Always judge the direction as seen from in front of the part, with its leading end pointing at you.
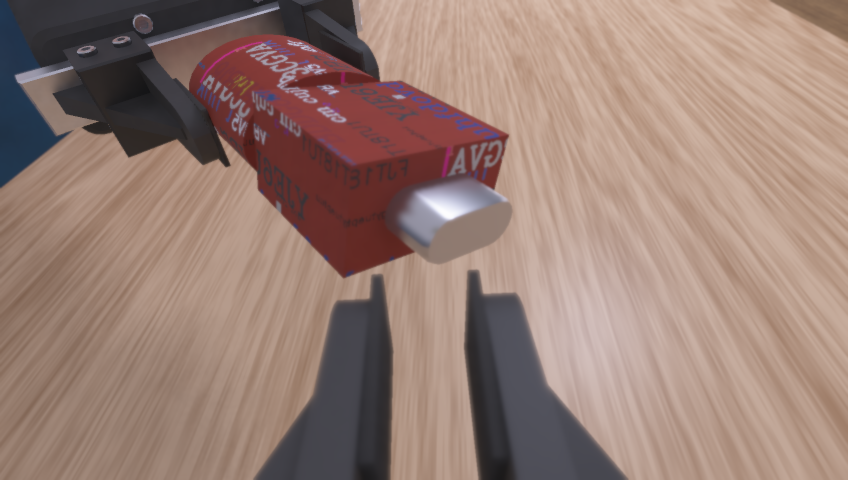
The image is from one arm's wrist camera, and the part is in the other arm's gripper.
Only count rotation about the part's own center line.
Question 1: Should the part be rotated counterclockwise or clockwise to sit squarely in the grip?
Counterclockwise
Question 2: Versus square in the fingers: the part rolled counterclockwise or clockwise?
Clockwise
